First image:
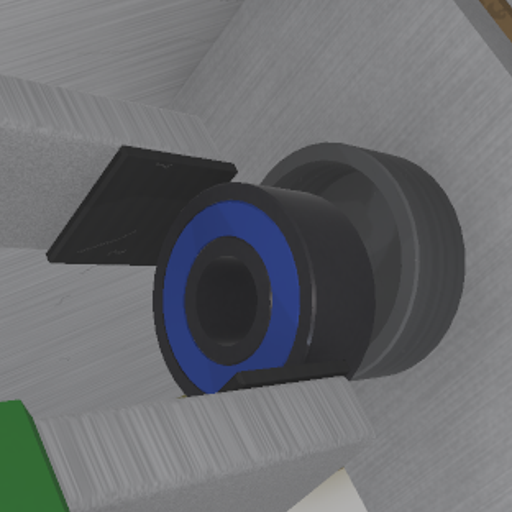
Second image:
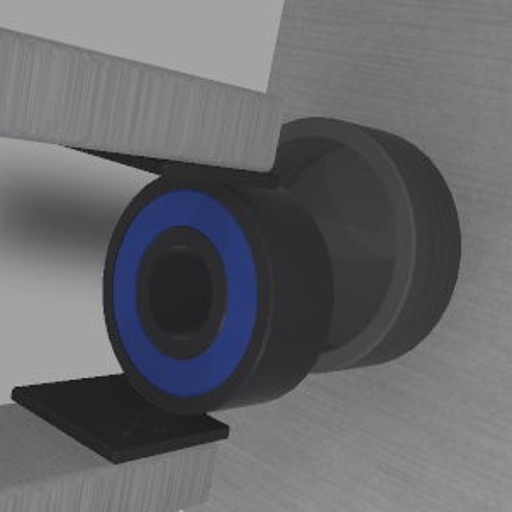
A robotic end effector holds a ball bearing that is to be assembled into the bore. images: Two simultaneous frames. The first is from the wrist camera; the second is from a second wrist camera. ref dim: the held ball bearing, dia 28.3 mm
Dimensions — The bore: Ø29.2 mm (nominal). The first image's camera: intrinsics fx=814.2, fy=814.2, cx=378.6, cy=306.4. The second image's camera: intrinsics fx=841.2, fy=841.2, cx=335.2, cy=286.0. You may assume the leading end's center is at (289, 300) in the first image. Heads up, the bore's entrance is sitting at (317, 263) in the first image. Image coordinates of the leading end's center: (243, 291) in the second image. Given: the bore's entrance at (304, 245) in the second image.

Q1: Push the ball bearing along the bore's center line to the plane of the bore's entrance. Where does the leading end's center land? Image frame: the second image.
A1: (293, 290)

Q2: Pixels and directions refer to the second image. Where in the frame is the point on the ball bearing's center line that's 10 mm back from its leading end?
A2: (185, 292)

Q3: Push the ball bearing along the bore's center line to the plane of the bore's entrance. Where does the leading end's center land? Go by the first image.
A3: (337, 300)

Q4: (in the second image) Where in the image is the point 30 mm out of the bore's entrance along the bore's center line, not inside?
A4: (124, 238)

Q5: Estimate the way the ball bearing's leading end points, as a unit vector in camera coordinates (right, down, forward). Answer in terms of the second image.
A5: [0.59, 0.00, 0.81]

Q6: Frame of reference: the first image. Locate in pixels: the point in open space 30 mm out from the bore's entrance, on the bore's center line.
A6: (141, 255)

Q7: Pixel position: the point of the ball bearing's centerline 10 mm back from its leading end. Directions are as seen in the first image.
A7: (231, 300)

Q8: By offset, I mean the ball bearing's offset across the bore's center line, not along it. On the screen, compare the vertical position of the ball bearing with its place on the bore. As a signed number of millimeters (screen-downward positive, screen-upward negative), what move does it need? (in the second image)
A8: -6.0 mm

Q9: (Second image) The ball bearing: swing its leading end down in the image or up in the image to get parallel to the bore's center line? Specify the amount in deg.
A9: up, 0.5°

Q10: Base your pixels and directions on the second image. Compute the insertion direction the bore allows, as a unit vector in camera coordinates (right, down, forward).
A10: [0.60, -0.01, 0.80]

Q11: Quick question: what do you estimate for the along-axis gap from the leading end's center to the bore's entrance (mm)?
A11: 9.7 mm

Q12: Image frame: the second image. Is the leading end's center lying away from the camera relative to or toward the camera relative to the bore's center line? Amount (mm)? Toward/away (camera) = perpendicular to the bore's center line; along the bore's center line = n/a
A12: away, 1.9 mm
